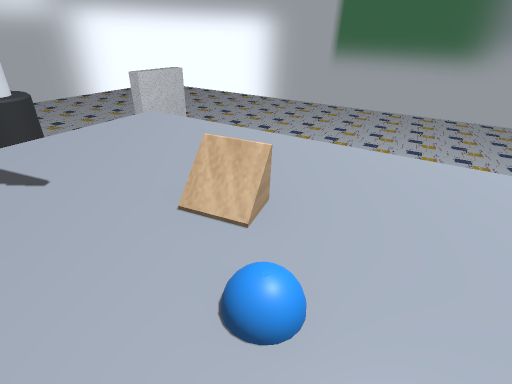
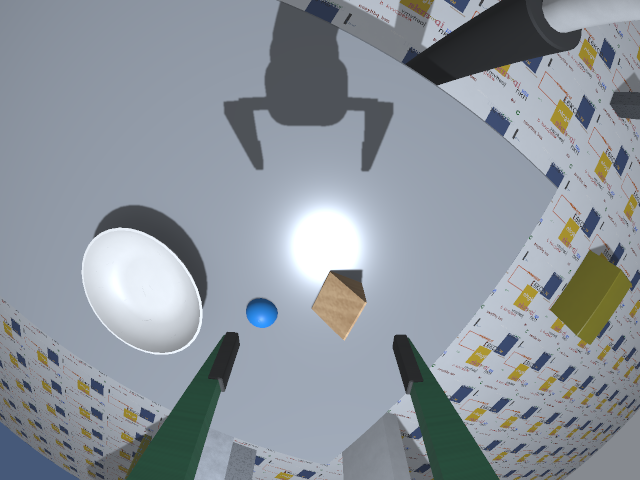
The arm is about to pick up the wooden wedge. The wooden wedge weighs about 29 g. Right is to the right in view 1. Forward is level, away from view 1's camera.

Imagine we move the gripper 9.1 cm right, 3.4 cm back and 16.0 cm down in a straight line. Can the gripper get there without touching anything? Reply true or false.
false
